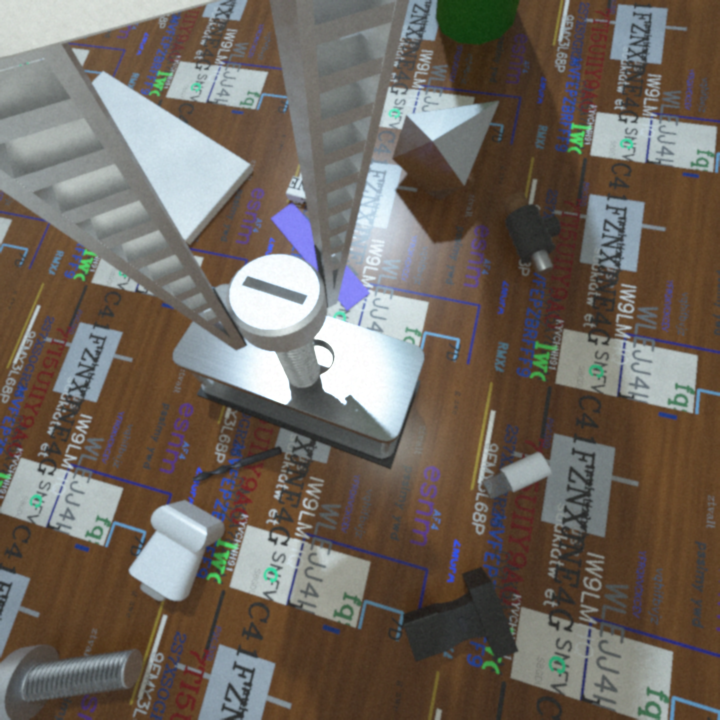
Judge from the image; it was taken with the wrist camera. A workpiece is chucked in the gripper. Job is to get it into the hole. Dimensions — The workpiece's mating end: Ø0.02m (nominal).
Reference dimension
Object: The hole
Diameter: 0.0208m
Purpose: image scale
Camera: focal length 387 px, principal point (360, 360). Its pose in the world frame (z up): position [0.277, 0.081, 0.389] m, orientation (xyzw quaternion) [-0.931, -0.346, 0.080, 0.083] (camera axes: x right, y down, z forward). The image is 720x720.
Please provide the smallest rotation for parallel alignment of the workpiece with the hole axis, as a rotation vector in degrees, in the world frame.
[-1, -1, 0]

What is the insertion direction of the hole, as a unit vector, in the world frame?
[0.09, -0.23, -0.97]

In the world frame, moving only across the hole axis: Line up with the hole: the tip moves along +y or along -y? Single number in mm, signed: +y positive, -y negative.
10.9

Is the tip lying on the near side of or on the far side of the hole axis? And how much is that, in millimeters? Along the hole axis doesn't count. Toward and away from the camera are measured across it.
7.6 mm to the near side

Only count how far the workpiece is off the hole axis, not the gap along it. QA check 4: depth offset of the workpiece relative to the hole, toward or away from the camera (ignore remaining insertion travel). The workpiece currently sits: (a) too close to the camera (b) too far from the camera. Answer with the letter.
a

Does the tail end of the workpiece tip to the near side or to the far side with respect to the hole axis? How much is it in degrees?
1.2 degrees to the near side

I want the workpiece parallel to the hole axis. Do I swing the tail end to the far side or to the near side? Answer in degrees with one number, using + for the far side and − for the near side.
1.2

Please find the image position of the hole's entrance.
(314, 357)

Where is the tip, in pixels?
(303, 372)

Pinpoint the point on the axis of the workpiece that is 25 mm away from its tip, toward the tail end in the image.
(296, 353)

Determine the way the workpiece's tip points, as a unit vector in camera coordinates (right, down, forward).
[0.00, 0.41, 0.91]

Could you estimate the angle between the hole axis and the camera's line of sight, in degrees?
26.9

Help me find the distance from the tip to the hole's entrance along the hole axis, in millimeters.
0.3

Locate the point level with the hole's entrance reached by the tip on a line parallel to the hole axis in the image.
(303, 372)

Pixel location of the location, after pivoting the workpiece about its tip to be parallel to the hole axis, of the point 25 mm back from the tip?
(296, 352)
